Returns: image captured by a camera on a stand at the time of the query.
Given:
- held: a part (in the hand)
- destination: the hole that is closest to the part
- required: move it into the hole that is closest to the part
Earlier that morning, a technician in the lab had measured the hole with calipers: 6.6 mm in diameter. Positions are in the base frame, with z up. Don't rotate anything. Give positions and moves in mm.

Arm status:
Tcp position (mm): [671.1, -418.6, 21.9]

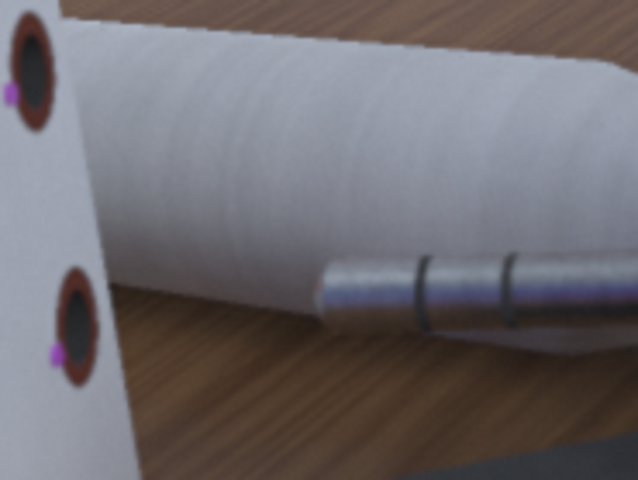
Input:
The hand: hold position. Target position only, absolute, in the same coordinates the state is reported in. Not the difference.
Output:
[671.1, -418.6, 21.9]
